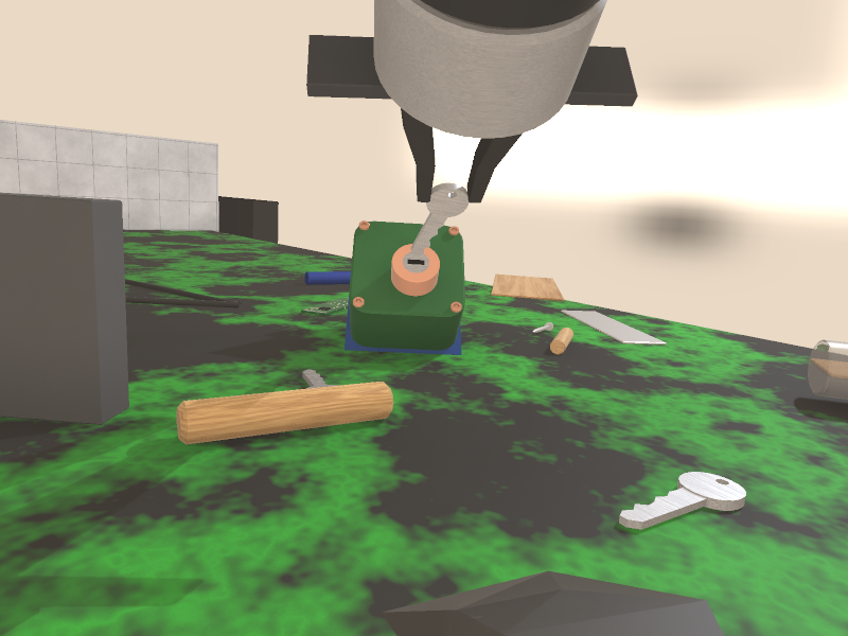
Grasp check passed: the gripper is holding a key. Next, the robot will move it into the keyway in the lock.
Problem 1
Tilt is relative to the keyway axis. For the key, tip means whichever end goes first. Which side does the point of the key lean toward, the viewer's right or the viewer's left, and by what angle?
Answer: The viewer's left, 15°

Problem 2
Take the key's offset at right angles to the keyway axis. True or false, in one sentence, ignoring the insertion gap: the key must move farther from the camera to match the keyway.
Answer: True, it must move farther from the camera.
